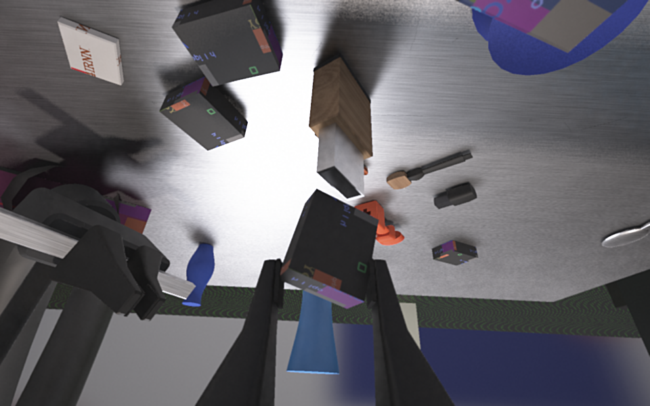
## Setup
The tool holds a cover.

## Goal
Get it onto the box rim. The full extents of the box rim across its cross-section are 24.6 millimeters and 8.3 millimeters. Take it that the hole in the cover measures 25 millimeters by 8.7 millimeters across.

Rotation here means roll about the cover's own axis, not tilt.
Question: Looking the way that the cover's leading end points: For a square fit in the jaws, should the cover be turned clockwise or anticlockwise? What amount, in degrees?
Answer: 26 degrees anticlockwise
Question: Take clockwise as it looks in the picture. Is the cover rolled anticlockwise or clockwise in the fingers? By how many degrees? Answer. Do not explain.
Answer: 26 degrees clockwise
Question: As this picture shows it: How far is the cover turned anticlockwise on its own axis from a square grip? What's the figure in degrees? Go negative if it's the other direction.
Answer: -26
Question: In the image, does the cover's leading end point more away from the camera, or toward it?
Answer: away
